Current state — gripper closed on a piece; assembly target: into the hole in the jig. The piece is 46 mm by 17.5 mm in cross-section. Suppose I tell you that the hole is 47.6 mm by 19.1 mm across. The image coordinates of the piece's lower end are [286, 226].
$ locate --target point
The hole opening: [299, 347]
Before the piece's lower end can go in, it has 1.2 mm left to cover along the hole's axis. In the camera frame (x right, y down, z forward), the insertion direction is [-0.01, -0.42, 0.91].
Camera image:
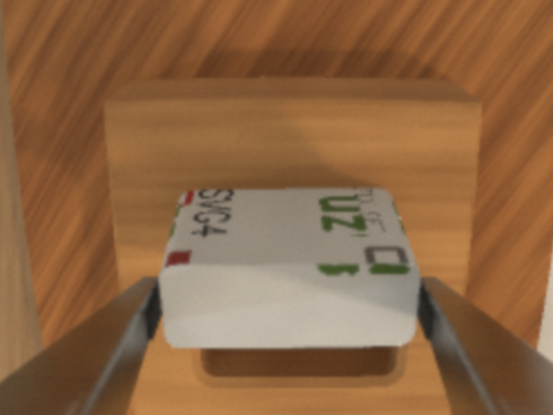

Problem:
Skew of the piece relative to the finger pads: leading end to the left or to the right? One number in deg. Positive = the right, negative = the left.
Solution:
-1
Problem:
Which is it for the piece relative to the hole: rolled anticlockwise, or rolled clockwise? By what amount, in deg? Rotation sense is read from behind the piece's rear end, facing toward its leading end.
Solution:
0°
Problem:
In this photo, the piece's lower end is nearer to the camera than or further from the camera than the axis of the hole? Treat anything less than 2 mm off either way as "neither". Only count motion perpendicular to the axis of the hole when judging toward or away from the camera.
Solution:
Nearer
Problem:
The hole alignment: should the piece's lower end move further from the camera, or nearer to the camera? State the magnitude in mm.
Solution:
31.0 mm further
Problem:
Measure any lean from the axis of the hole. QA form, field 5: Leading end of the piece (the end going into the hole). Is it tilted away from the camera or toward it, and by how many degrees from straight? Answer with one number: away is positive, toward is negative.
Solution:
-5°
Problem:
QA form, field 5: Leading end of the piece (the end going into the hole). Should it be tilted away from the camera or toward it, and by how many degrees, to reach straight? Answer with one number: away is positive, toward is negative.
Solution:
5°
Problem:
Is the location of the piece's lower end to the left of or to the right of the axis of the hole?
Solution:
Left
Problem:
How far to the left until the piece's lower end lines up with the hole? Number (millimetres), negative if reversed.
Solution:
-2.2
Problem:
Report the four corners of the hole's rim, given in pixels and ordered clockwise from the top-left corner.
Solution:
[196, 311], [402, 310], [396, 380], [201, 381]
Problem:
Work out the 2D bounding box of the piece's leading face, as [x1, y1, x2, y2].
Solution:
[178, 188, 393, 262]
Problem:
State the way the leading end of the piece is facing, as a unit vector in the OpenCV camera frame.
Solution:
[-0.02, -0.50, 0.87]
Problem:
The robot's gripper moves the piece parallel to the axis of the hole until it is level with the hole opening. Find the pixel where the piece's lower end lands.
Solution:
[286, 224]
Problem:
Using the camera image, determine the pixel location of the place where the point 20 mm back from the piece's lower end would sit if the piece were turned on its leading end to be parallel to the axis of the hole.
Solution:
[286, 262]
